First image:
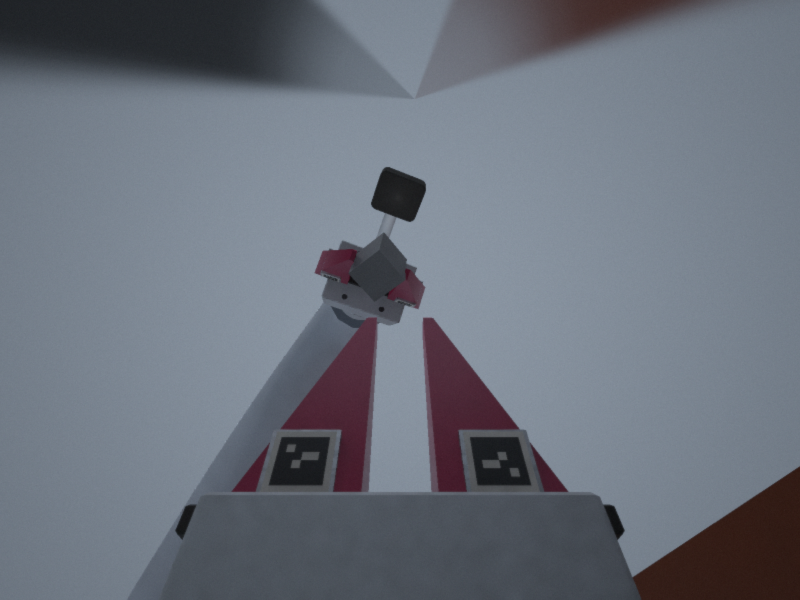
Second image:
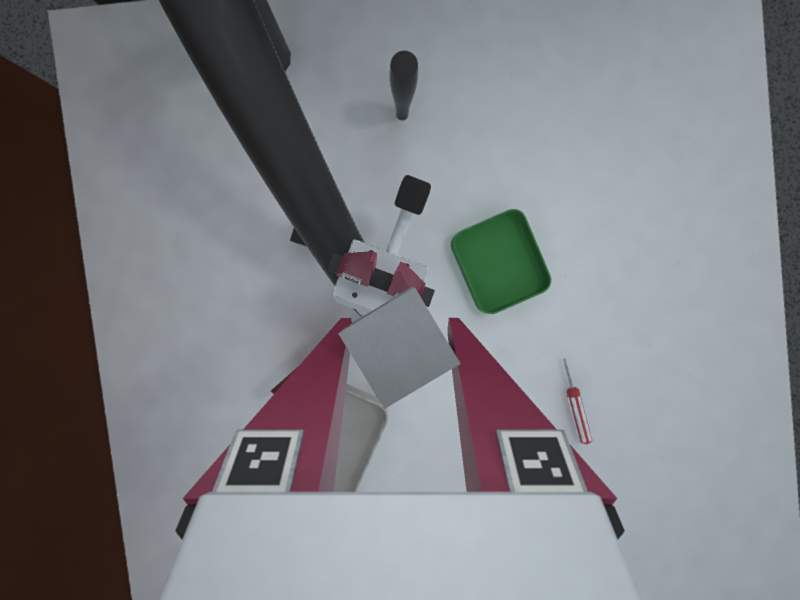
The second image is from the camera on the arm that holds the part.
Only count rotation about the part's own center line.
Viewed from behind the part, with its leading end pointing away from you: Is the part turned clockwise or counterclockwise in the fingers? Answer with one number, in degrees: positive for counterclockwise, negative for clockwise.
31
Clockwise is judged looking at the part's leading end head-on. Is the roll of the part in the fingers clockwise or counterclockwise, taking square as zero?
Clockwise
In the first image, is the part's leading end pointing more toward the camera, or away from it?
Toward
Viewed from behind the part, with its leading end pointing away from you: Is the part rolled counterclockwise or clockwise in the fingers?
Counterclockwise
